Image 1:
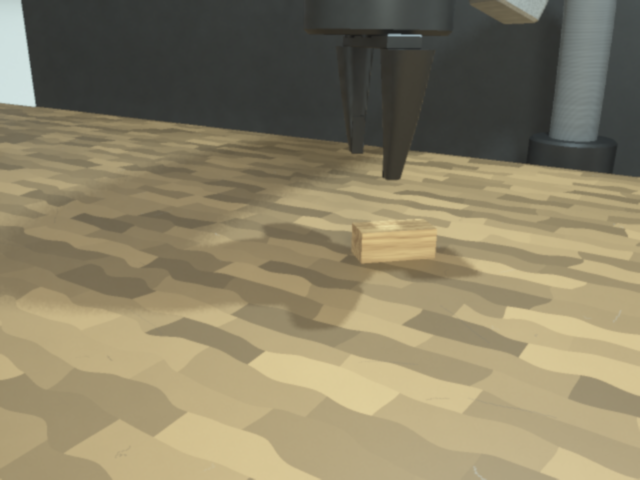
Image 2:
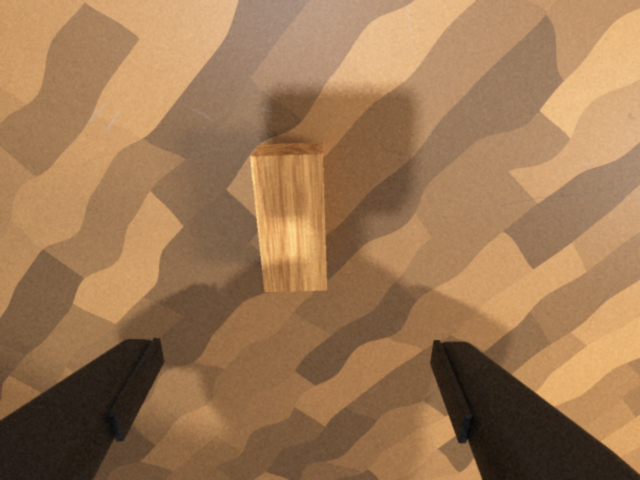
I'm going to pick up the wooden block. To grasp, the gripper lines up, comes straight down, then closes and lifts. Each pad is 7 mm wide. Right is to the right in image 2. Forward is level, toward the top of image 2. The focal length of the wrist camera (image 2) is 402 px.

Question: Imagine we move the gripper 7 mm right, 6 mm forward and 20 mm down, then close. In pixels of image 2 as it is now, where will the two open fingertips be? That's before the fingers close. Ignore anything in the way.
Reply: (211, 282) and (441, 283)

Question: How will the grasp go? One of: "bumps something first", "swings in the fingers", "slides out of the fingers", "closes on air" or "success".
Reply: closes on air
